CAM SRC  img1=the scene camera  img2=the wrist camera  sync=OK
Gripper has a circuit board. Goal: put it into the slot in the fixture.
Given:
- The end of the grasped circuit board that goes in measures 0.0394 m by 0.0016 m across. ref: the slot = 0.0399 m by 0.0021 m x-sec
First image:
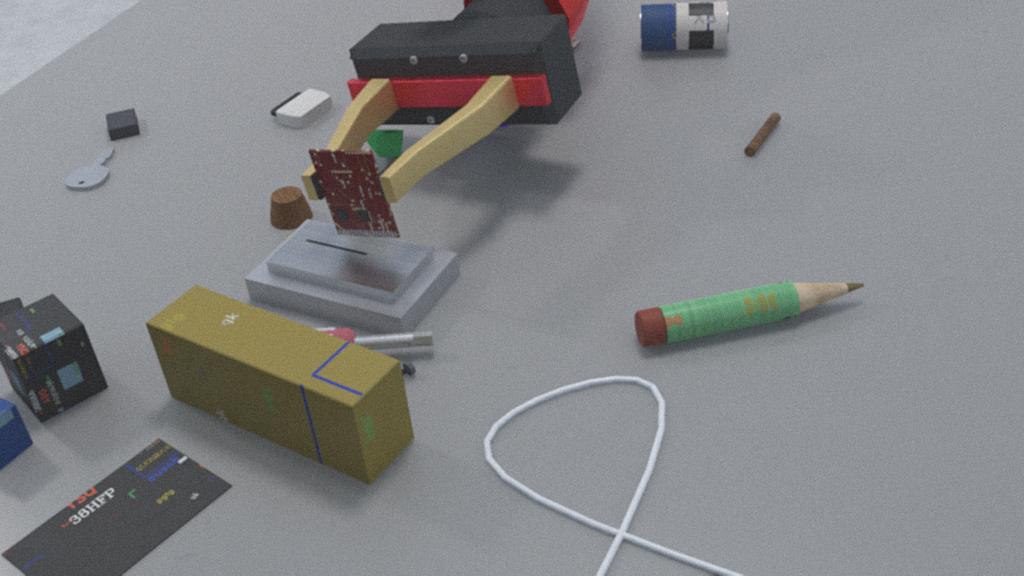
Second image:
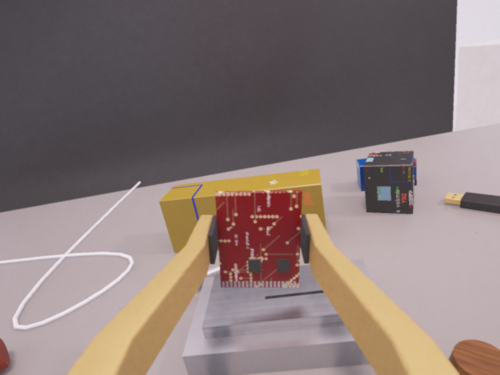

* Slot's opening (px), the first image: (336, 247)
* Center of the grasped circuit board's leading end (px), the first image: (368, 235)
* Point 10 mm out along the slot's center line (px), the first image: (333, 232)
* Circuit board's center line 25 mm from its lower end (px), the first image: (355, 195)
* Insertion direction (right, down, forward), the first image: [0.08, 0.79, 0.60]
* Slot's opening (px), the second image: (302, 293)
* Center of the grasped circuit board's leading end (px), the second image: (259, 286)
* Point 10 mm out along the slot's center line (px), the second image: (300, 278)
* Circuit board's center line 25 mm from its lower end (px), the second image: (259, 244)
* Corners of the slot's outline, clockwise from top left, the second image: (264, 296), (340, 288), (341, 290), (264, 299)
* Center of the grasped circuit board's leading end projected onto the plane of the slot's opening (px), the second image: (262, 302)
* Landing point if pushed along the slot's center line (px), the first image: (371, 251)

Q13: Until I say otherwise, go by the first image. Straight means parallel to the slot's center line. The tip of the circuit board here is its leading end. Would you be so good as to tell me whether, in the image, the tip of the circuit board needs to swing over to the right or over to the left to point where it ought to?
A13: It needs to swing 7° over to the left.

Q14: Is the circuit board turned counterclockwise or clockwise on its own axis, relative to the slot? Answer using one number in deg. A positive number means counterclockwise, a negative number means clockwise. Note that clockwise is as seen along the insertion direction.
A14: 2

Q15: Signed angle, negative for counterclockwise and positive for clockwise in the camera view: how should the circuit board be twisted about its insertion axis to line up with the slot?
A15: 2°

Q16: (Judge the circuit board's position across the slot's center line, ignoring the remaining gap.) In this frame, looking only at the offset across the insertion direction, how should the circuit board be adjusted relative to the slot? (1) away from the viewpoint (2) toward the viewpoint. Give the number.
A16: 1

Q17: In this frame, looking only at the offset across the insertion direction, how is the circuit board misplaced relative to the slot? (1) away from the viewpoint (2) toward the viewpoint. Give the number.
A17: 2

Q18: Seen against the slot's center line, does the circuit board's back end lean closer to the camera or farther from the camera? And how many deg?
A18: 6° farther

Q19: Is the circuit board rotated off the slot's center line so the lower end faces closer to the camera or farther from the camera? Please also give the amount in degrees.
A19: 6° closer

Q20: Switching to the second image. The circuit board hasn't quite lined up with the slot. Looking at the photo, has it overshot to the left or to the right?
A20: It has overshot to the left.

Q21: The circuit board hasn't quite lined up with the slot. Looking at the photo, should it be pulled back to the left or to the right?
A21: It should be pulled back to the right.
